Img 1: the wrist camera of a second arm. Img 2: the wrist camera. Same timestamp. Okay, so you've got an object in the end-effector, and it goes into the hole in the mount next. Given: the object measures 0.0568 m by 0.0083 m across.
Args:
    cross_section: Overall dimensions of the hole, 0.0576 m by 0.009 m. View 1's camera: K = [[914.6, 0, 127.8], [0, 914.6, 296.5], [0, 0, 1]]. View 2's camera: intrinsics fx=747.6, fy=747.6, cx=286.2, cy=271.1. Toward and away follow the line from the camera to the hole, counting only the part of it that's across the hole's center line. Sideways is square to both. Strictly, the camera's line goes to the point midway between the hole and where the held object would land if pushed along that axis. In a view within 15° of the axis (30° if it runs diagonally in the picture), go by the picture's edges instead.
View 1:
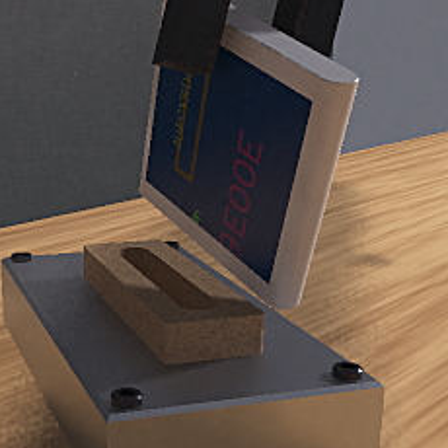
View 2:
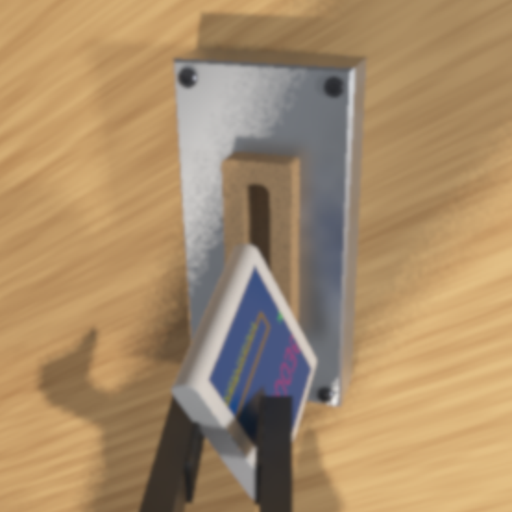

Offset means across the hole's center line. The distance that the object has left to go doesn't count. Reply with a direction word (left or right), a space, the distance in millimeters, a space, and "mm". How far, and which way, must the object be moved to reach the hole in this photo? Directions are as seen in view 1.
left 12.1 mm

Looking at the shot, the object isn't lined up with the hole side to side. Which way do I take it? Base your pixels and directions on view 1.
Left

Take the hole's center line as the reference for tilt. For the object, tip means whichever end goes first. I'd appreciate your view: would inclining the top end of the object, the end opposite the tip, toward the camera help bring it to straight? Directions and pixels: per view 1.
No

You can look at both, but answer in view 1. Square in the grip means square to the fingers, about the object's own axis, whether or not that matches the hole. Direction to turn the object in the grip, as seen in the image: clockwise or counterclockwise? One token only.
clockwise

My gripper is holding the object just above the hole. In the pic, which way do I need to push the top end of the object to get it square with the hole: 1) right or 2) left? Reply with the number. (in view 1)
2

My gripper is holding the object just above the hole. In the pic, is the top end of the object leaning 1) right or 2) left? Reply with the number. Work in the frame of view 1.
1

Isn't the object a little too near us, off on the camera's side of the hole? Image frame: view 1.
Yes

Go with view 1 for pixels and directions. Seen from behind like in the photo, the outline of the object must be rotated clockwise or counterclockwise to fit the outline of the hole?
clockwise
